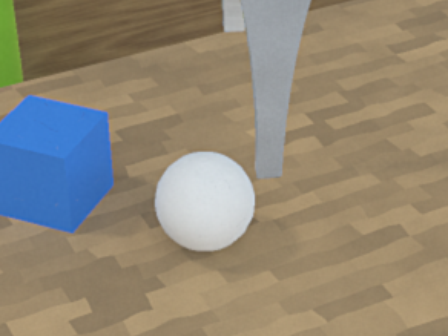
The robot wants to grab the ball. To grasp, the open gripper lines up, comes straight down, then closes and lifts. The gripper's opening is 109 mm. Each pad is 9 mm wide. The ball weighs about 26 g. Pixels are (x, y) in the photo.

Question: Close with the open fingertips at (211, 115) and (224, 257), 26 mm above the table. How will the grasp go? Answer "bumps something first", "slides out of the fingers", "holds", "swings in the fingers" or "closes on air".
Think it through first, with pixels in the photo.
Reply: Way in: clear.
The fingers overlap it by 17 mm from their tips.
Width at the pads: 41 mm
Once gripped, the pads press on it about 15° from head-on.
Weight: about 26 g
Center of mass: (204, 201), 6 mm horizontally from the middle of where it's gripped
The pads can hold that.
Answer: holds
